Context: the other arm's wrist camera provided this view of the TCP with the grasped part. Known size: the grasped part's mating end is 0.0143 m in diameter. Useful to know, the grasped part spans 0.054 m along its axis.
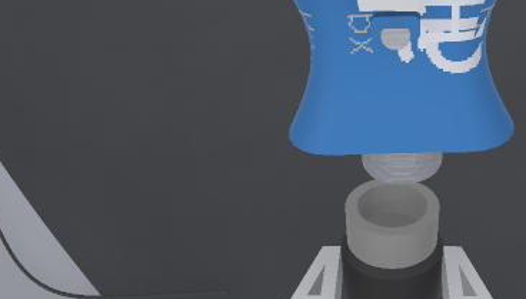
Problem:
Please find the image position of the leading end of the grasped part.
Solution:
[402, 162]
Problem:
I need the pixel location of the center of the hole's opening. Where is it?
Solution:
[392, 204]
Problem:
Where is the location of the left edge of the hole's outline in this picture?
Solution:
[357, 204]
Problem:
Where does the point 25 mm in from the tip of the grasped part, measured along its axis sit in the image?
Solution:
[397, 32]
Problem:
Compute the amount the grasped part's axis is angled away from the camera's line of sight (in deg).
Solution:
56°
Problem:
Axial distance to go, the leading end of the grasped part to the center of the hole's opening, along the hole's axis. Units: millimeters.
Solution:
15.0 mm
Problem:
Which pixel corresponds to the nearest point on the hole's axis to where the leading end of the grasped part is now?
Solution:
[392, 142]
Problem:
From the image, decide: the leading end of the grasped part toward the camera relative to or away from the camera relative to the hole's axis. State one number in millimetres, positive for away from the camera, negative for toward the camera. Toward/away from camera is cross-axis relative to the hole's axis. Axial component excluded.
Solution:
-6.8
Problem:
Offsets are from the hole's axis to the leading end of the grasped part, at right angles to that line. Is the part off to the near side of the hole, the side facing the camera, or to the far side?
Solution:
near
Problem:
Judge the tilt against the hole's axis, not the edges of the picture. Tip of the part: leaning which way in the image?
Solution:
Right
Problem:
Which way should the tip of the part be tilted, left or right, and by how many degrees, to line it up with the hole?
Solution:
Left, 3 degrees
